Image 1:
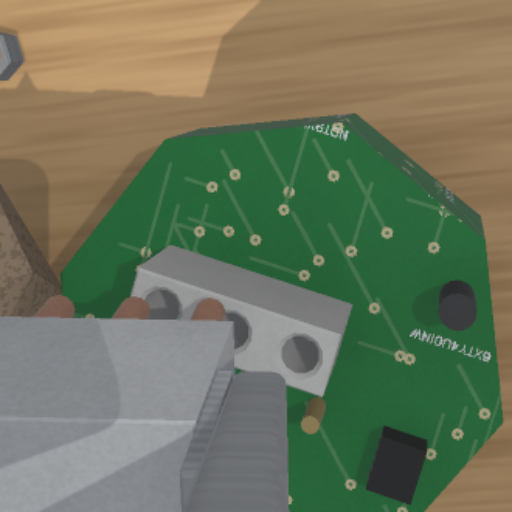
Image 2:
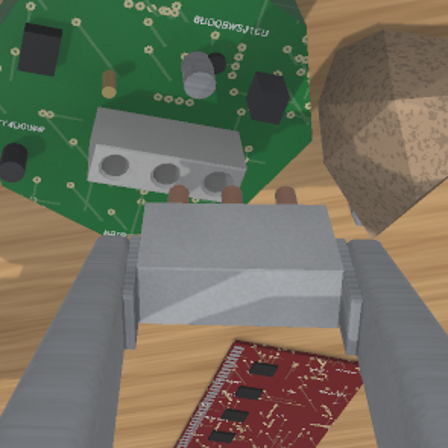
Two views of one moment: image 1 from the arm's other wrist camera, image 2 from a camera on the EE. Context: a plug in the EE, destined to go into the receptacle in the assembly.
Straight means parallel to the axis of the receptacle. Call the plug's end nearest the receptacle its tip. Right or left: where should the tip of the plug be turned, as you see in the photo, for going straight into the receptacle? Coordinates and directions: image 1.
right
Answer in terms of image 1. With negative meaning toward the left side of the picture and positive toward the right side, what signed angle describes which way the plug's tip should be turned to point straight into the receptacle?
+5°
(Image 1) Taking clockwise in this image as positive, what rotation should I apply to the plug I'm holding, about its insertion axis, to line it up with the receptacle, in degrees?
+15°
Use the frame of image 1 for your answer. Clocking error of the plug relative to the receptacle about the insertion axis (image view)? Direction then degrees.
CCW 15 deg
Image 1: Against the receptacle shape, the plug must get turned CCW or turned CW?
CW
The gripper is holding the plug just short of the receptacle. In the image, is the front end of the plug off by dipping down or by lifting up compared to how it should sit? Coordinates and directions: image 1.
up
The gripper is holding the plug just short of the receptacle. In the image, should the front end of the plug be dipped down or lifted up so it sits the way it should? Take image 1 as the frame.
down
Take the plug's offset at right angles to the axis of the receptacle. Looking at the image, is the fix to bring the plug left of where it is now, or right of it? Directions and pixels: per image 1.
The fix is to bring it right.
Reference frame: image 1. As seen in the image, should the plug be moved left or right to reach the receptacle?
Right
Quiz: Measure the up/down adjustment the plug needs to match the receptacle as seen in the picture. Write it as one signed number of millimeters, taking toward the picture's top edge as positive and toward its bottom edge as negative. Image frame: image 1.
-4 mm
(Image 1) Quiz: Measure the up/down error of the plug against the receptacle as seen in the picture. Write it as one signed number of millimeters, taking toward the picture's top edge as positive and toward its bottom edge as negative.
+4 mm
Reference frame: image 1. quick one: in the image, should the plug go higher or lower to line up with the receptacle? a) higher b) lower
b
